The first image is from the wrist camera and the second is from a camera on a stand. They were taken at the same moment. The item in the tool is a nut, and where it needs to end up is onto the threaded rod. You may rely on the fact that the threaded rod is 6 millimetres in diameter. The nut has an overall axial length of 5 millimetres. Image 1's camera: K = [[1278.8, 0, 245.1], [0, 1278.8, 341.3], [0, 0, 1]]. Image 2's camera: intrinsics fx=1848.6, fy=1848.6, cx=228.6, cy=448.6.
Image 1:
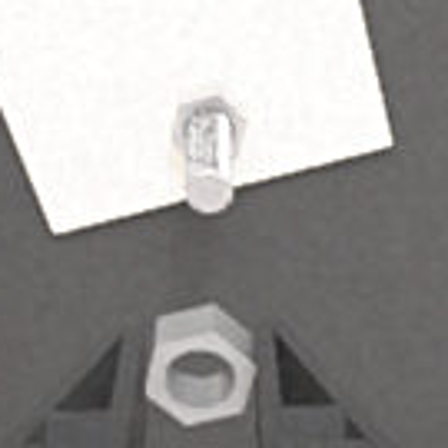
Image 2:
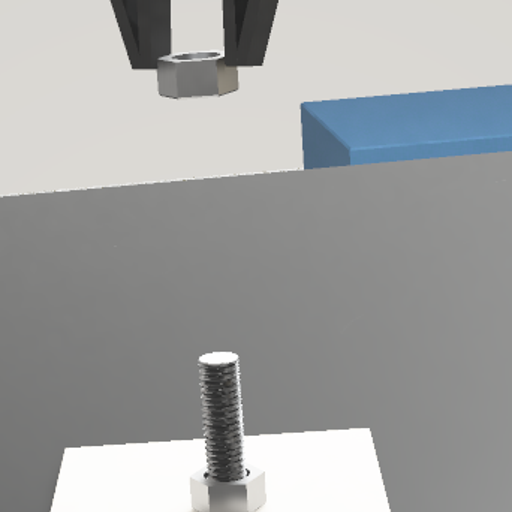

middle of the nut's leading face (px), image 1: [200, 349]
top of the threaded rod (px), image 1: [208, 192]
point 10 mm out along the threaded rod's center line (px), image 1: [208, 232]
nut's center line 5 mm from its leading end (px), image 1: [199, 379]
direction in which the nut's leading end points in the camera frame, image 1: [-0.02, -0.56, 0.83]
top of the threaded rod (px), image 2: [218, 357]
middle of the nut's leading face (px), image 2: [198, 93]
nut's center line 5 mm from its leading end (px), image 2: [196, 56]
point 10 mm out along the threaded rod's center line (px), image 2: [213, 289]
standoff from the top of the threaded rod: 37.3 mm
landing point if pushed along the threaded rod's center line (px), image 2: [217, 353]
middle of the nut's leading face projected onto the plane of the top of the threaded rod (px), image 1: [202, 176]

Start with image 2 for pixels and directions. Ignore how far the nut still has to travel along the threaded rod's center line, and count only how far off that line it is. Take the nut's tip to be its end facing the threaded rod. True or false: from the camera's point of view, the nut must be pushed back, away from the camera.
False

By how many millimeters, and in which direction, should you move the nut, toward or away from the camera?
2.3 mm toward the camera
